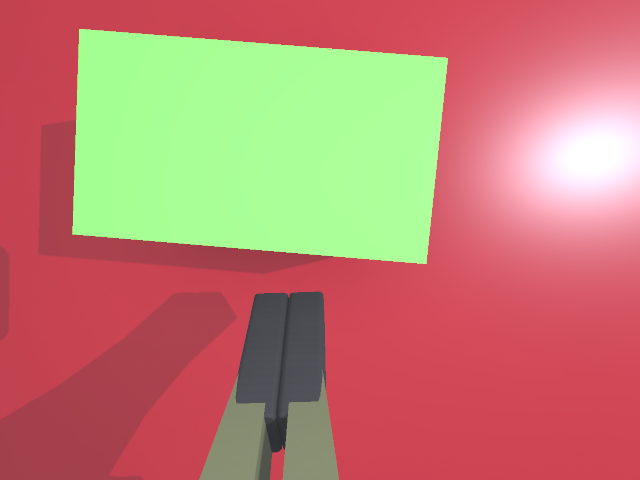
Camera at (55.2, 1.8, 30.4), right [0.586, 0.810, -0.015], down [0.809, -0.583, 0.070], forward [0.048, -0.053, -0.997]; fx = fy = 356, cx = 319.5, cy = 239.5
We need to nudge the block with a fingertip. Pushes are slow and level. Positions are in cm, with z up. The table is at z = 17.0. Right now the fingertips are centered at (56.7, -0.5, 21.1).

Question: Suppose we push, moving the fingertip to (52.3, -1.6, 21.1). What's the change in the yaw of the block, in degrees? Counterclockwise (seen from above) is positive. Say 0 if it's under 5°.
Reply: -19
